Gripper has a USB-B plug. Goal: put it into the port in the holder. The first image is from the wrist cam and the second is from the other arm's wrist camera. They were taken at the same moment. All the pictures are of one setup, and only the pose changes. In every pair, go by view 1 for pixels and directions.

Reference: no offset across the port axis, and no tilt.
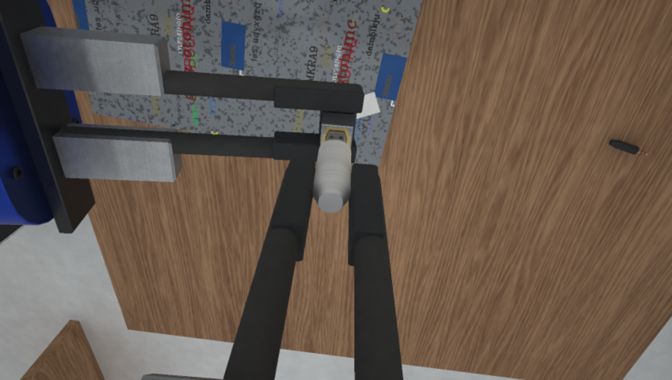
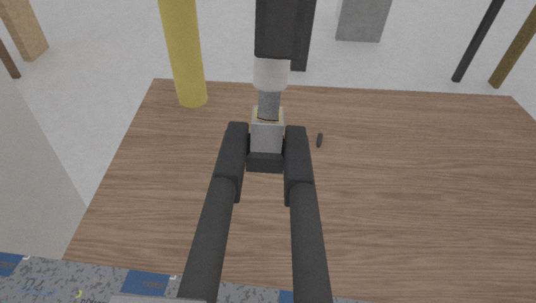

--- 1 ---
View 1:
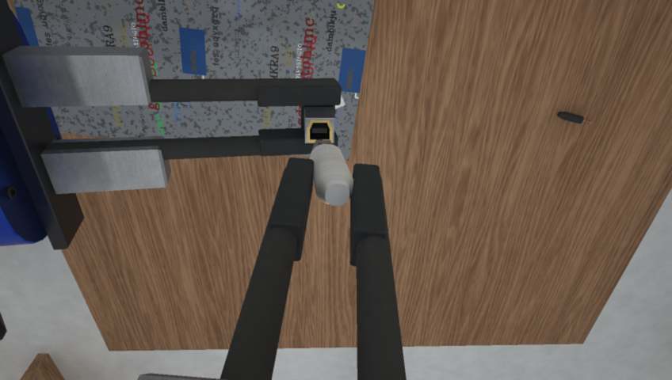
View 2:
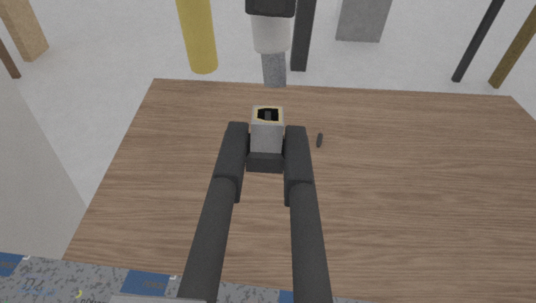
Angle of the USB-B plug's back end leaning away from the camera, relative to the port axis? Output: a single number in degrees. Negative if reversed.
-8
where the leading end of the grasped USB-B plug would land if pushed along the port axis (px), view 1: x=320, y=135

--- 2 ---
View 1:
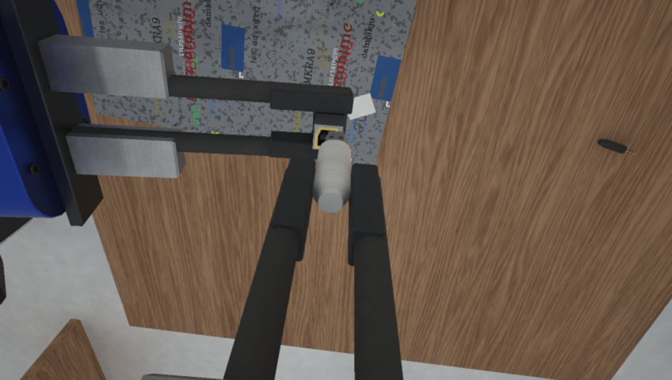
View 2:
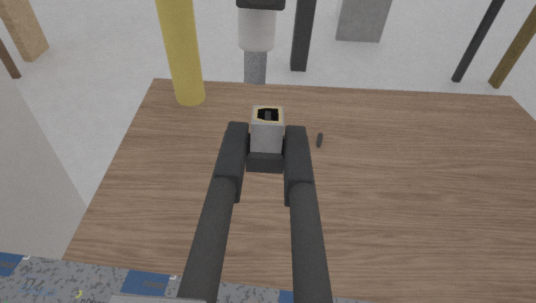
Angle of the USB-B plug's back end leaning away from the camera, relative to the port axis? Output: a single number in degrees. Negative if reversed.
0
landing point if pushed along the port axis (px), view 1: x=337, y=127

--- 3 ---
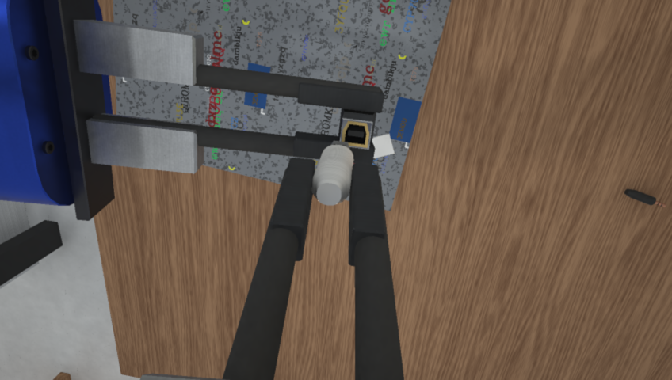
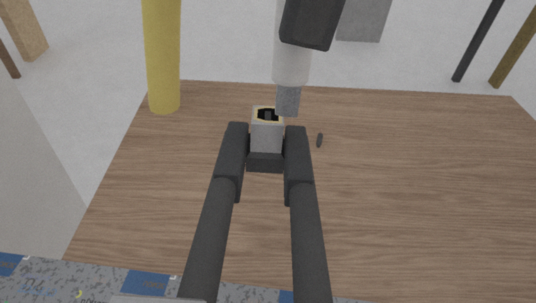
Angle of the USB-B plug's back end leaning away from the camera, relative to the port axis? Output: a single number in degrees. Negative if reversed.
0
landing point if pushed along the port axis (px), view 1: x=340, y=146
